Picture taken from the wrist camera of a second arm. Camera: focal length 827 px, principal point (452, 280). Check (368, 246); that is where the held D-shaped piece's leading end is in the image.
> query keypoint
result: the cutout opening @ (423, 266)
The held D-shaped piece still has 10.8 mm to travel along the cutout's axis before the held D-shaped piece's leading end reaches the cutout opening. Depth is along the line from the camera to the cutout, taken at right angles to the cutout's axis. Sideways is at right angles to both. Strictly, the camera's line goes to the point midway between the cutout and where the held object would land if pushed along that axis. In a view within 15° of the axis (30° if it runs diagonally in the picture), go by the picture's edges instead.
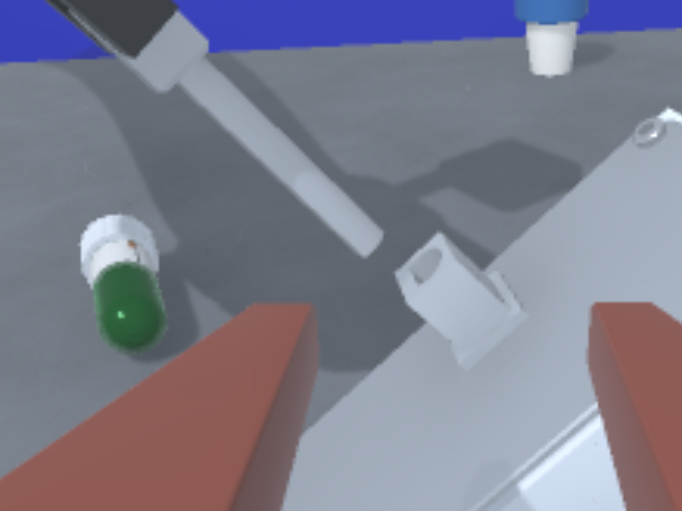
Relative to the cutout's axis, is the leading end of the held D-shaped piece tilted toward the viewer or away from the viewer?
toward
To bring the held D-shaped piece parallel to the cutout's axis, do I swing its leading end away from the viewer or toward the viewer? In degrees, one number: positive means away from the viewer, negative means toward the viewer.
9
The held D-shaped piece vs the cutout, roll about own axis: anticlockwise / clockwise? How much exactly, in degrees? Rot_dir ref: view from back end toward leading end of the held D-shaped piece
Hard to tell from this view: somewhere between 1 deg anticlockwise and 35 deg anticlockwise. I'd look again from closer, or from another side.
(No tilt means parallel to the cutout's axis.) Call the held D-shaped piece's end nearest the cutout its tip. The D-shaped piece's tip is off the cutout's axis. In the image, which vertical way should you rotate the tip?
Up
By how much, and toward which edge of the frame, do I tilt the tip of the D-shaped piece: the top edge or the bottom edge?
3° toward the top edge
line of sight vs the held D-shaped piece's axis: 73 deg
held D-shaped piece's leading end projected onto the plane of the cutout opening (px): (408, 281)
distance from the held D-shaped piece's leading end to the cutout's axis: 4 mm
